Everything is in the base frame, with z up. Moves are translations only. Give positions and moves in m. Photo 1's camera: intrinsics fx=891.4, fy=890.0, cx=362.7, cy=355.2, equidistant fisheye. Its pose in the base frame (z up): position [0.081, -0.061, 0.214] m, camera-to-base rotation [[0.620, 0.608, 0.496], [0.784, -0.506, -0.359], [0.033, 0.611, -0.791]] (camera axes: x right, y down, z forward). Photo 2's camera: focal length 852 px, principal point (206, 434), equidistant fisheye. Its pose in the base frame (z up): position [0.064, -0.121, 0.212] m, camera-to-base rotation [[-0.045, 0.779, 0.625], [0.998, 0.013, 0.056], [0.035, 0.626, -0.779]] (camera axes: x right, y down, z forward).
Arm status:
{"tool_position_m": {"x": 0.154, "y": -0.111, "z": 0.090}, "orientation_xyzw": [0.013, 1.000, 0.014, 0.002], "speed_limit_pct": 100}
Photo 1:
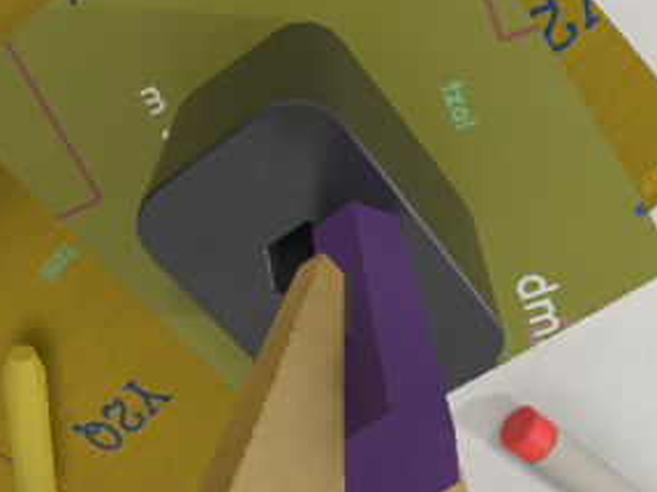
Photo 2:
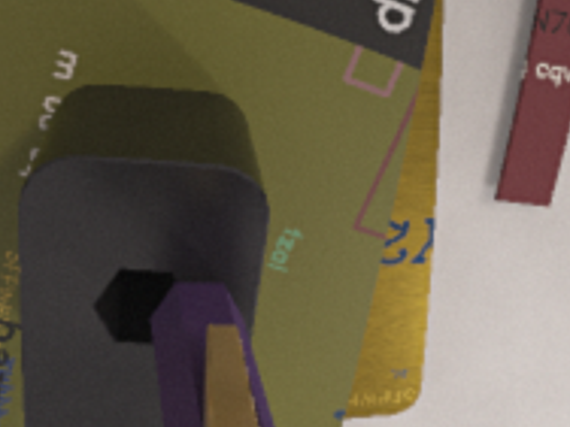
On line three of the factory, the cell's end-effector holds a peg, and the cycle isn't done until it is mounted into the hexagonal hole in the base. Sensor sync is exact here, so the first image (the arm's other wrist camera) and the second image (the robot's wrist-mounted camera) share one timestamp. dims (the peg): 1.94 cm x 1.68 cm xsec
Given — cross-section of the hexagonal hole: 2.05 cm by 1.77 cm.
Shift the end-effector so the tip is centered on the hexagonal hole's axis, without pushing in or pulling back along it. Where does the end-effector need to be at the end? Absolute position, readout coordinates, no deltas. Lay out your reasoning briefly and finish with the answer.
Now at {"x": 0.154, "y": -0.111, "z": 0.090}
Move by {"x": -0.001, "y": -0.011, "z": 0.000}
x: 0.154 - 0.001 = 0.153
y: -0.111 - 0.011 = -0.122
z: 0.090 + 0.000 = 0.090
Answer: {"x": 0.153, "y": -0.122, "z": 0.090}
